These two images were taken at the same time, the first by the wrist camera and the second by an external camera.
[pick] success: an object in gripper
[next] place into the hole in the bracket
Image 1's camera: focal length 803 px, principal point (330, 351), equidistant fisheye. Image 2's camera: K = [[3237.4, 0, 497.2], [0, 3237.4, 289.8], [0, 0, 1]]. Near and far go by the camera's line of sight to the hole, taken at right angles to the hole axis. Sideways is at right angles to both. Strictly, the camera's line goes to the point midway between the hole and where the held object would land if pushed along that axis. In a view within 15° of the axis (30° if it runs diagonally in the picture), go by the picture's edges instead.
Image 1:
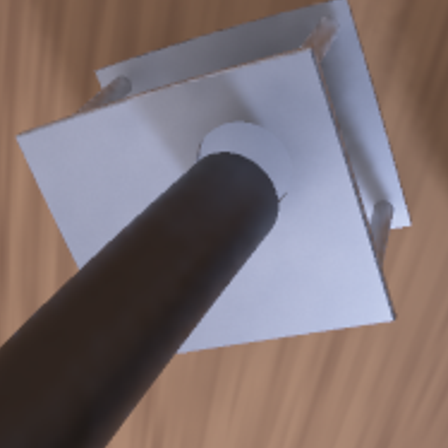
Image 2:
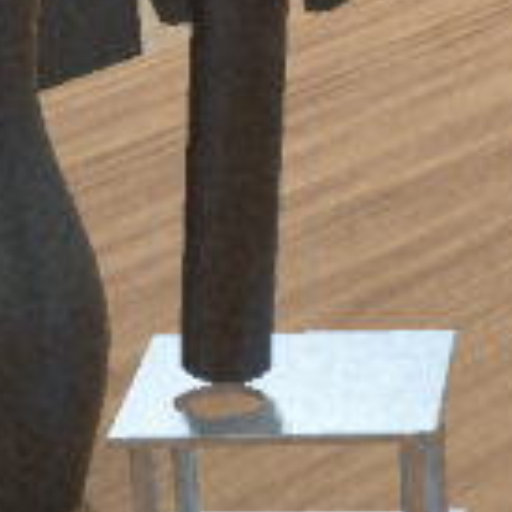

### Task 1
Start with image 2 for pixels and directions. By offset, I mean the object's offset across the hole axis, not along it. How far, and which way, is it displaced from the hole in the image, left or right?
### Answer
2 mm right
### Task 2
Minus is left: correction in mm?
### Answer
-2 mm
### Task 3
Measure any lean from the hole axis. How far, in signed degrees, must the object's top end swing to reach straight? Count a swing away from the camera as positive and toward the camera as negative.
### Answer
+5°
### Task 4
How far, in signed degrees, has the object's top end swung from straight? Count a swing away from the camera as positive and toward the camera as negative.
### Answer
-5°
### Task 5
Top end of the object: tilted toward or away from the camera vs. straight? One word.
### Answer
toward
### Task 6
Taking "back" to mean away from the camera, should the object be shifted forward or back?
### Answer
forward
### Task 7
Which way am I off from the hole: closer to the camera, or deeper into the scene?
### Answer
Deeper into the scene.
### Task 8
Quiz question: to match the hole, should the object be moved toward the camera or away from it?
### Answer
Toward it
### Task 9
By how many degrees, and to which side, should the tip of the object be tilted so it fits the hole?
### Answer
6° to the right
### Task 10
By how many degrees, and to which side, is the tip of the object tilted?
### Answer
6° to the left
